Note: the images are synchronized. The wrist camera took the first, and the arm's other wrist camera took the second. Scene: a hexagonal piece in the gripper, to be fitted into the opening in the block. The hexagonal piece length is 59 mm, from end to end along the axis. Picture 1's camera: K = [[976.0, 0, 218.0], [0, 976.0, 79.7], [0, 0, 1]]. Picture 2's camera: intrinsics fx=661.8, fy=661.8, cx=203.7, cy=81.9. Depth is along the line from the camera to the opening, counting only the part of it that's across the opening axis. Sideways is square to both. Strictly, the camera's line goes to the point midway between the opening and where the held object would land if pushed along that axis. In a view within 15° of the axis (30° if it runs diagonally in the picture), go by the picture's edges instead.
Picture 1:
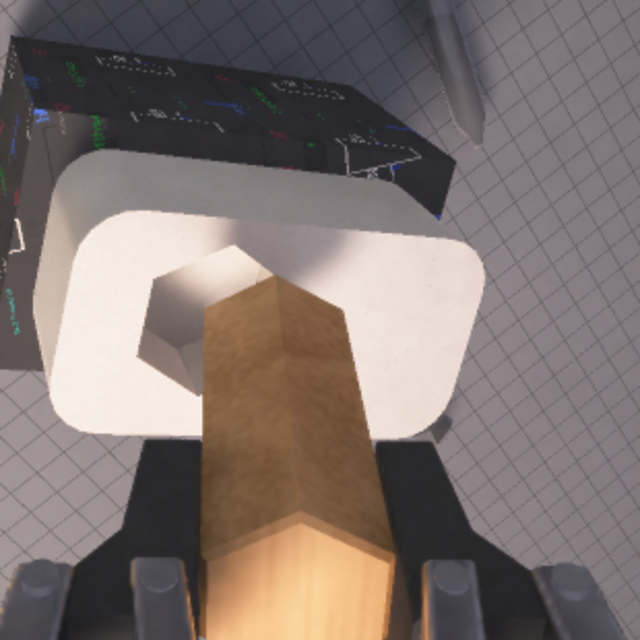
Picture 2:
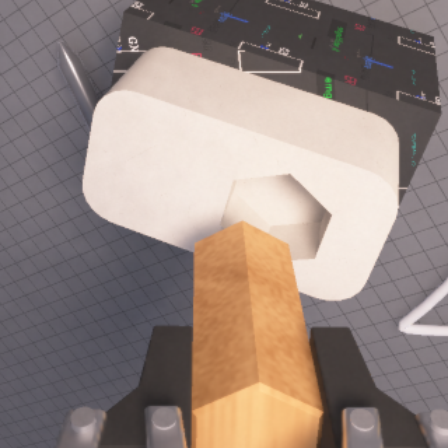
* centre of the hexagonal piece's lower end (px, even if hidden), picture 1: [272, 339]
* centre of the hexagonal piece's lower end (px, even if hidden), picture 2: [240, 264]
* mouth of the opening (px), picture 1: [215, 322]

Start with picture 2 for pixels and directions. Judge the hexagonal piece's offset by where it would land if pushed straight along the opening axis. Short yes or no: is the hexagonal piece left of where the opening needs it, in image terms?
Yes

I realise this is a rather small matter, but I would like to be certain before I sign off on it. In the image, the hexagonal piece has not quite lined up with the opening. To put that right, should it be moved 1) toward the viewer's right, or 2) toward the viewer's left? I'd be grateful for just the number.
1
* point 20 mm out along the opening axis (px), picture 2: [261, 262]
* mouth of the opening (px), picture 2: [274, 219]

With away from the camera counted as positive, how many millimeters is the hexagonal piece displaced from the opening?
6.0 mm
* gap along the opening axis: 16.8 mm
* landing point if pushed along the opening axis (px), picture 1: [246, 297]
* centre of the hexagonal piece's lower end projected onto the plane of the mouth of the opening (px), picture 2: [252, 228]

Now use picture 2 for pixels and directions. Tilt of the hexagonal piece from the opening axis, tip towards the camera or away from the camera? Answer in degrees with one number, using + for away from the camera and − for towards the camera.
7.6

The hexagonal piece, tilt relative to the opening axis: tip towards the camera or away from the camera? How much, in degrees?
away, 7.6°

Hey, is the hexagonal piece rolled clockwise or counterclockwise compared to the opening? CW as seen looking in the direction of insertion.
counterclockwise

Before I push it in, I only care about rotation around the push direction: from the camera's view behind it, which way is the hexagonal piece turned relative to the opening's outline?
Counterclockwise
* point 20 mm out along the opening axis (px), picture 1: [243, 375]
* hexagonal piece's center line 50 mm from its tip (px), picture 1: [291, 546]
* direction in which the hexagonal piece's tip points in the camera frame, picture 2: [0.00, -0.36, 0.93]
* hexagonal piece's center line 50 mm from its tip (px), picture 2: [253, 405]

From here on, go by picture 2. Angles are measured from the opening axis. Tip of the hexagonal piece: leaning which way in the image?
Left

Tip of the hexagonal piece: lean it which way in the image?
Right

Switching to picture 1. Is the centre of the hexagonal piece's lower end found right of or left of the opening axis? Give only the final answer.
right
